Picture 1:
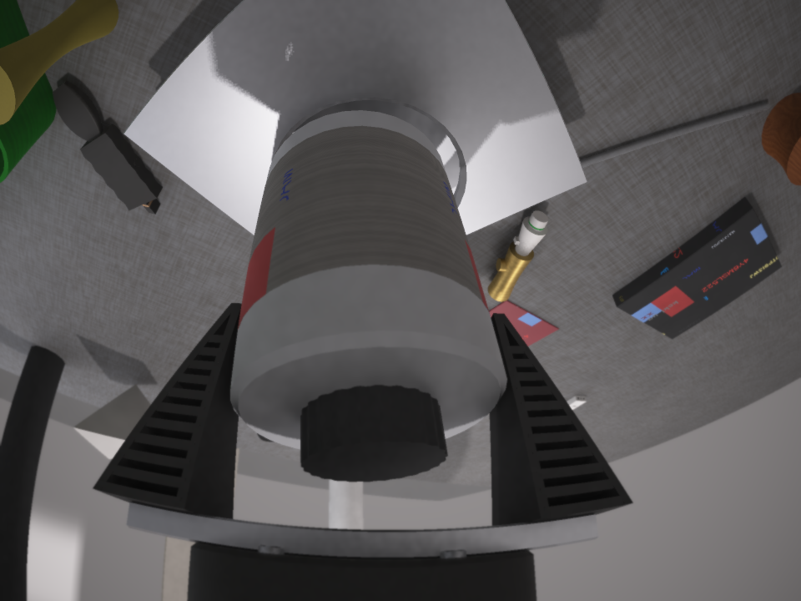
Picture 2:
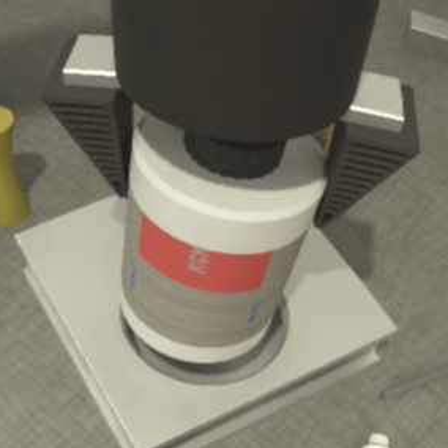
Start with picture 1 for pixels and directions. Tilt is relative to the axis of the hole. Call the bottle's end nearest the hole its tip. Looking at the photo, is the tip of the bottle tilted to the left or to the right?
To the left.
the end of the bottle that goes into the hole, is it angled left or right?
left
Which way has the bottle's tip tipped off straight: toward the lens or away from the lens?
Away from the lens, by 3°.
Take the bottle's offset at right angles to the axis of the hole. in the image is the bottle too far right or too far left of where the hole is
too far left
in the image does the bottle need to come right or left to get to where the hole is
right
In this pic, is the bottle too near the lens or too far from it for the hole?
Too near
